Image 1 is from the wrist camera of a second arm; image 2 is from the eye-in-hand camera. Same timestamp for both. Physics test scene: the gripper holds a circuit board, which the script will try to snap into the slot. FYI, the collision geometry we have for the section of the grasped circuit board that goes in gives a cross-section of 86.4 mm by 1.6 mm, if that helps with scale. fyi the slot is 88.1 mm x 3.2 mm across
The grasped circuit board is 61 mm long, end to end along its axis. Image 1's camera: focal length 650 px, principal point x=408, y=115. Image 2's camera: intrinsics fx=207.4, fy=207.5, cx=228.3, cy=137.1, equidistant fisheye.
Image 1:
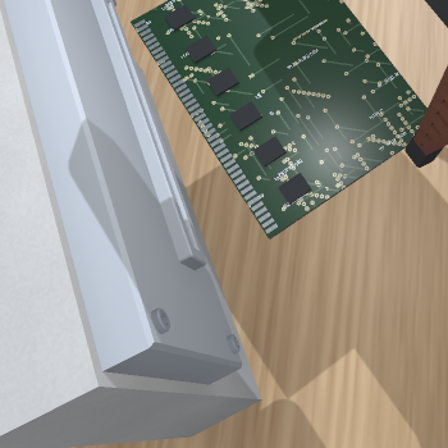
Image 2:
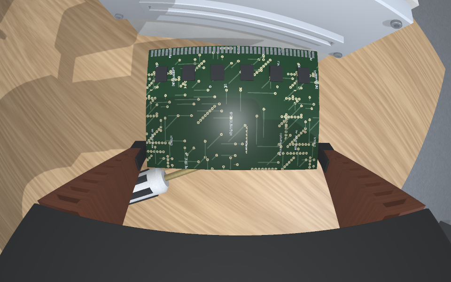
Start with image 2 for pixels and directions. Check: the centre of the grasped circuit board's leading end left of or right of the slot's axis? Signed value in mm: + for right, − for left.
-2.6

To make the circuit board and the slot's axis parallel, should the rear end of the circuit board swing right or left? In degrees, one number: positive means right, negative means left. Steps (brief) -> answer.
Leading end at x=233, y=46
50 mm back along its center line: x=232, y=148
If it were straight, that would be at x=215, y=147
The difference has a component of 16.7 px right
At about 2.11 px/mm, that's 16.7 / 2.11 = 7.9 mm
Its rear end leans asin(7.9 / 50) = 9° that way, so its leading end points left
=> -9

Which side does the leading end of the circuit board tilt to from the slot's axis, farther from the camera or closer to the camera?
Closer

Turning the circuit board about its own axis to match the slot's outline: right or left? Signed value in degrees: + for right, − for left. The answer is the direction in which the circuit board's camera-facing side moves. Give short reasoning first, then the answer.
Across its leading end, its midline runs from x=153, y=50 to x=312, y=51
Matched to the slot, that would run from x=150, y=47 to x=310, y=53
So it's rolled about 5° left
=> +5

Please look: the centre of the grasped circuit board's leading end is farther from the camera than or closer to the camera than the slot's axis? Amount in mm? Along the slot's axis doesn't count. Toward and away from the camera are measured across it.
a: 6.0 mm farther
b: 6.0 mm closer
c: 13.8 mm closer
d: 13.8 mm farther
d
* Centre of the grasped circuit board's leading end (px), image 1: x=195, y=124
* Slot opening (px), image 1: x=147, y=111
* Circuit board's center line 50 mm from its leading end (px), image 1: x=332, y=39
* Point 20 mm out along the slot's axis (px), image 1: x=213, y=82
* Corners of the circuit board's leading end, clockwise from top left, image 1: x=133, y=26, x=134, y=28, x=266, y=233, x=264, y=232
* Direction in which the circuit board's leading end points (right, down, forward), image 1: [-0.81, 0.54, -0.22]
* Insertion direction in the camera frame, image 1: [-0.89, 0.43, -0.13]
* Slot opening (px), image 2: x=243, y=19
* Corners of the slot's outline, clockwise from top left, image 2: x=148, y=6, x=332, y=42, x=329, y=45, x=150, y=10
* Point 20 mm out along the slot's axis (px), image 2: x=236, y=59
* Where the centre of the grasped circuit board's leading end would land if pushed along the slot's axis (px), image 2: x=235, y=31
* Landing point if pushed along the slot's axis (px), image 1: x=169, y=136

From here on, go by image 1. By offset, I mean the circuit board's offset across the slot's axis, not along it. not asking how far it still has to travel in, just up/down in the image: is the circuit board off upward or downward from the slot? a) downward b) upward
a

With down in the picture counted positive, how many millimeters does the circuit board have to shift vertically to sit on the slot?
-9.2 mm
